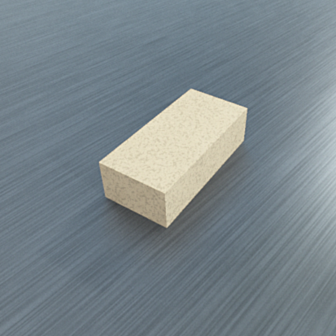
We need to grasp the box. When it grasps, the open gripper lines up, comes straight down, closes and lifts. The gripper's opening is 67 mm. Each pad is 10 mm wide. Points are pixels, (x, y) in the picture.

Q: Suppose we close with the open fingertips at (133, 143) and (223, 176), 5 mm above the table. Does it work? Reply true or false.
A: true
